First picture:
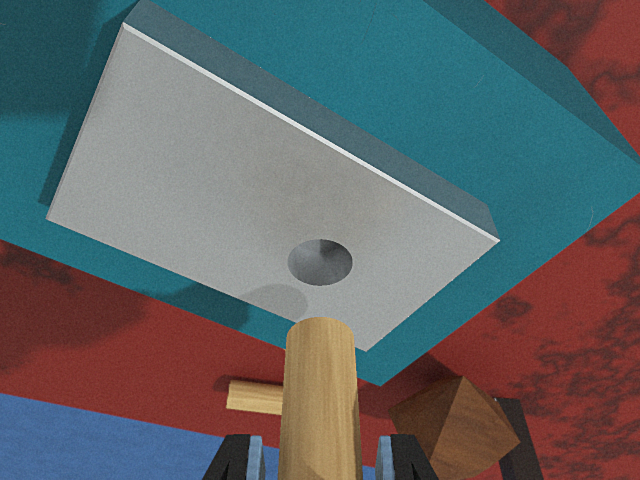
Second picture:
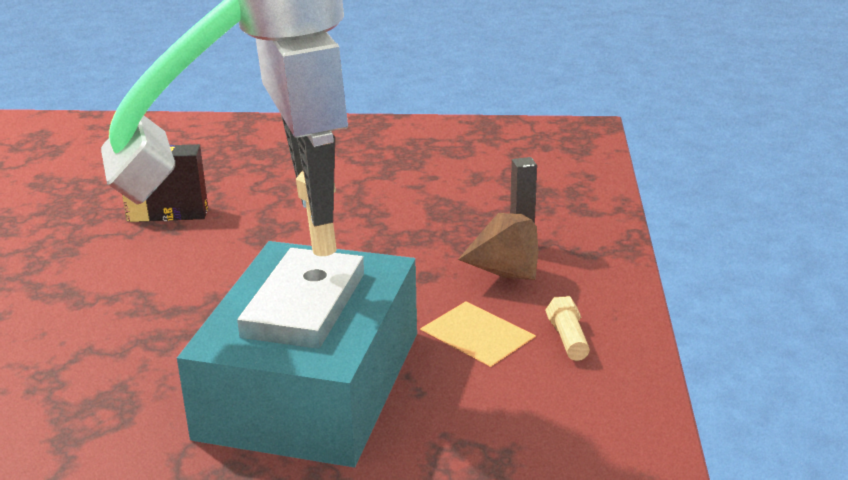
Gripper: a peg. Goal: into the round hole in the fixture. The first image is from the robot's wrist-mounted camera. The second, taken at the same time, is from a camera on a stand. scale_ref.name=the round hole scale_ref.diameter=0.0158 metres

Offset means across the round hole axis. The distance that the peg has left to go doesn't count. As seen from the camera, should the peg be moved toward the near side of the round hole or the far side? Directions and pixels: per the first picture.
near
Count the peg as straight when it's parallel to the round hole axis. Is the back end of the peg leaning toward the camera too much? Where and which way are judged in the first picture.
Yes
